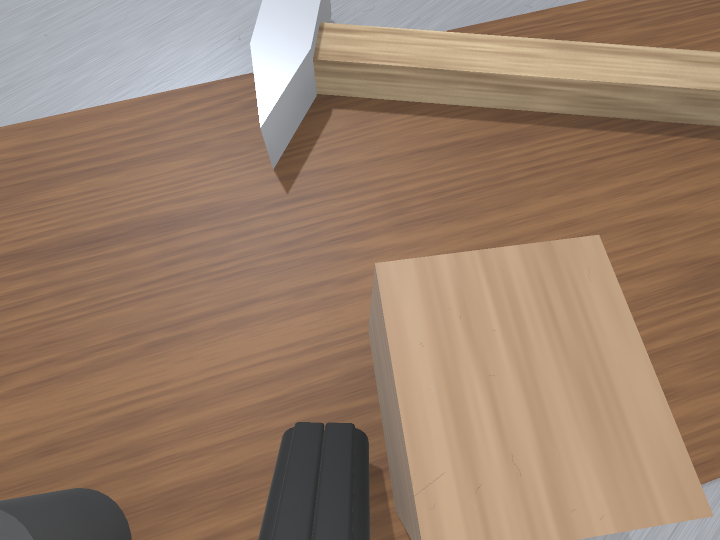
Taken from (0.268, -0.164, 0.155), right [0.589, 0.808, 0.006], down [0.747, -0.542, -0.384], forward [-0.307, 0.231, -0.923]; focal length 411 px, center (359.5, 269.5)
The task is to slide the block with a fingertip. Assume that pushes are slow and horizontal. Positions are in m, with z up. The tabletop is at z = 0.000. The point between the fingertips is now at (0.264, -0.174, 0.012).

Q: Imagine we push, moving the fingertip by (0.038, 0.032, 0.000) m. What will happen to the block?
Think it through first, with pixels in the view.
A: The push goes from (325, 452) to (480, 494).
In the view, it goes mostly right.
The center of mass is at (483, 391). Projected to the push's height, it's at (465, 398).
The push's line passes below the center of mass.
Pushing right, below the center of mass, turns it counterclockwise.
Answer: It slides, and turns counterclockwise by about 45° (seen from above).
